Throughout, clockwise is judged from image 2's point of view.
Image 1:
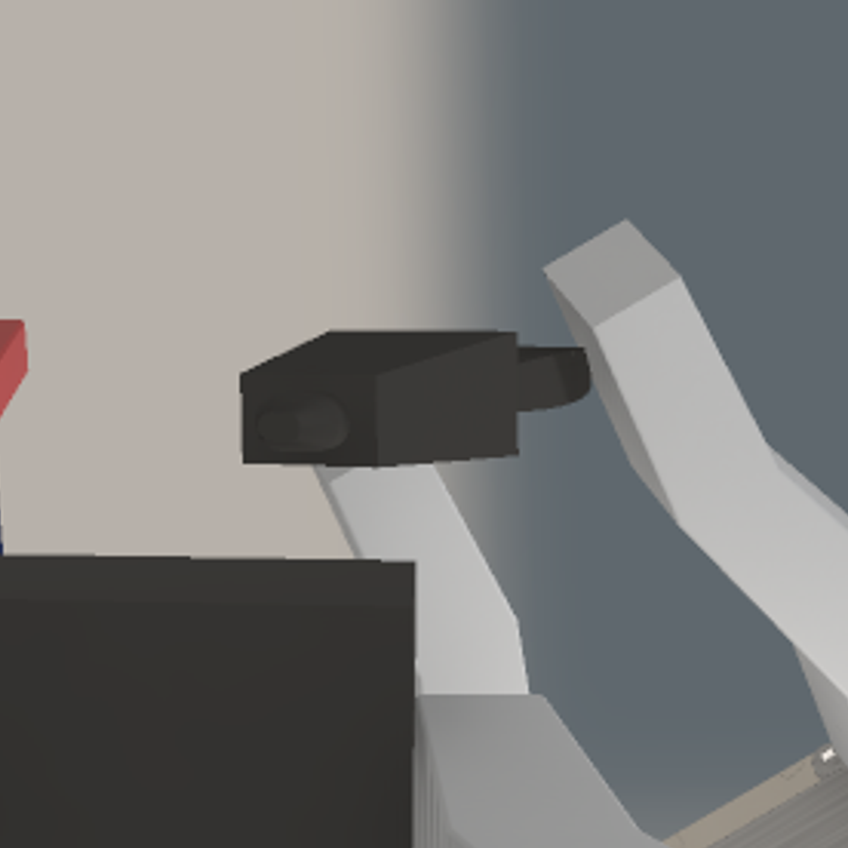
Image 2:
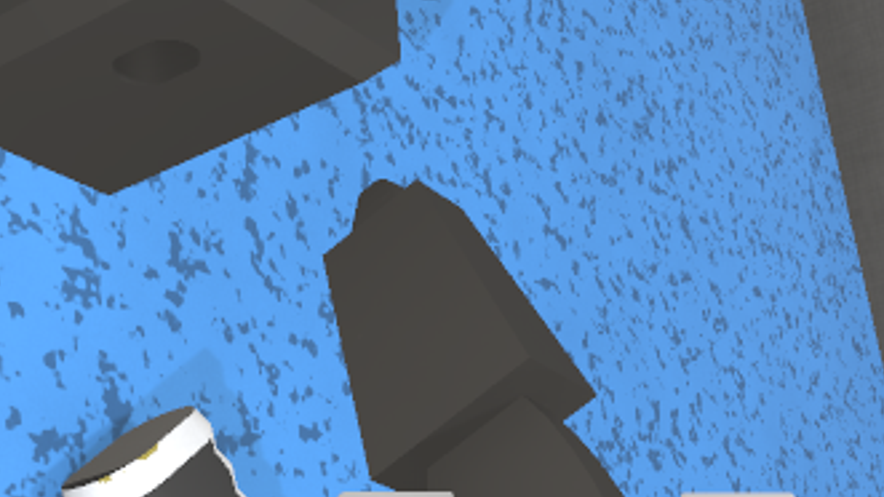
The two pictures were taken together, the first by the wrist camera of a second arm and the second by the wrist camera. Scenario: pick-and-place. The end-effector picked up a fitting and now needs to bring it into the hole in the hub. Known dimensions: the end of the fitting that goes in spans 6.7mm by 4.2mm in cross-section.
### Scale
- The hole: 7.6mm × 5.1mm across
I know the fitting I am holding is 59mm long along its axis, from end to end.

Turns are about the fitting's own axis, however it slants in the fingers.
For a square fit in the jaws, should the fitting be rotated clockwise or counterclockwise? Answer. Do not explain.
clockwise
